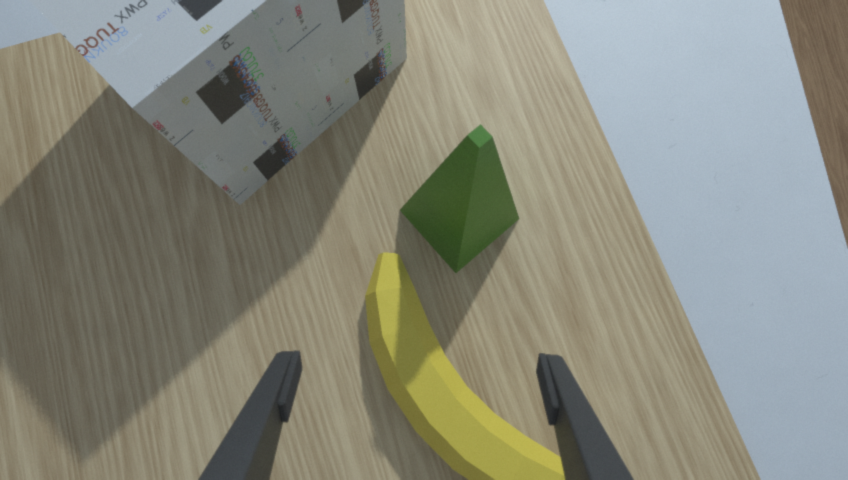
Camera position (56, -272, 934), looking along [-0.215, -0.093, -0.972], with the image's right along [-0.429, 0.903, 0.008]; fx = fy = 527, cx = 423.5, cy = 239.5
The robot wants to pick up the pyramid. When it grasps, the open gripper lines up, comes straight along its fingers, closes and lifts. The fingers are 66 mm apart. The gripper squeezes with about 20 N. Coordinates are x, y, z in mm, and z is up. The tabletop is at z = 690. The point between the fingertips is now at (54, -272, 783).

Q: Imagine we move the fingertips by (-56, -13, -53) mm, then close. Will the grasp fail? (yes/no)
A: yes

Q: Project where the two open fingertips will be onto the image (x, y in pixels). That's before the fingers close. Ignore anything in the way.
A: (368, 218) and (532, 220)
